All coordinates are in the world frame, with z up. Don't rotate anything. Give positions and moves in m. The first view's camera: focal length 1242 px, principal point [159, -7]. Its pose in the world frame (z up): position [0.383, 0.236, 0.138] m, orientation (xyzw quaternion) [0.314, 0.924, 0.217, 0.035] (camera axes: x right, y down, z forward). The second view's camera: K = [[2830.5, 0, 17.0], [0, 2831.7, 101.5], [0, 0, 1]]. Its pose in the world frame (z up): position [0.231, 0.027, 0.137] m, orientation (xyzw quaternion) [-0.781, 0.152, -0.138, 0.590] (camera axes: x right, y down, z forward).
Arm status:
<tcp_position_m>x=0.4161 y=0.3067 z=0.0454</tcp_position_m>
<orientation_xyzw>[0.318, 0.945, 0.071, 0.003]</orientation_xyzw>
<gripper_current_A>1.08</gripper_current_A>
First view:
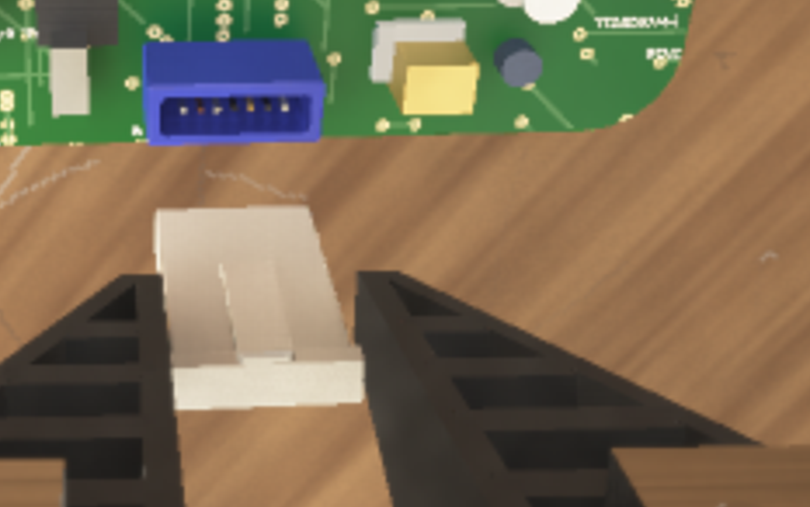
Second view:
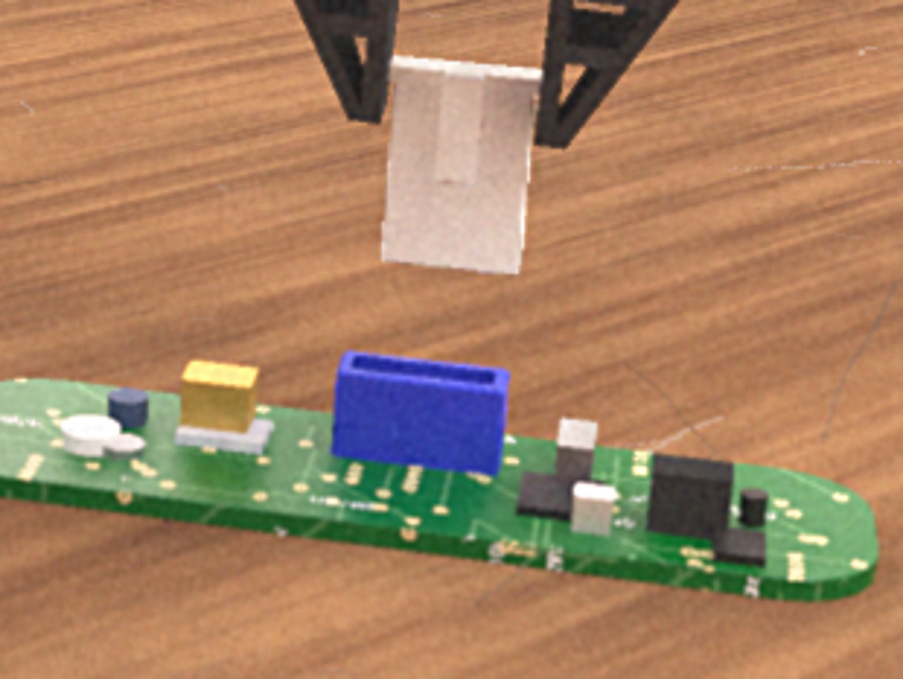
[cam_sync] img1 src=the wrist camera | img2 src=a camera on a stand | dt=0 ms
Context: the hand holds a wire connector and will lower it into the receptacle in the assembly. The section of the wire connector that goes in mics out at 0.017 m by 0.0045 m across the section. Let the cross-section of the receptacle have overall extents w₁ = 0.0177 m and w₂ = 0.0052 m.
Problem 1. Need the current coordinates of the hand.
x=0.4161 y=0.3067 z=0.0454
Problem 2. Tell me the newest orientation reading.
[0.318, 0.945, 0.071, 0.003]
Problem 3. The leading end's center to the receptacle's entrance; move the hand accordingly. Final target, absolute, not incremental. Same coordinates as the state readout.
x=0.4106 y=0.3026 z=0.0334
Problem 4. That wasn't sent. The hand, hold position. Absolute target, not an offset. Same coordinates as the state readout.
x=0.4161 y=0.3067 z=0.0454
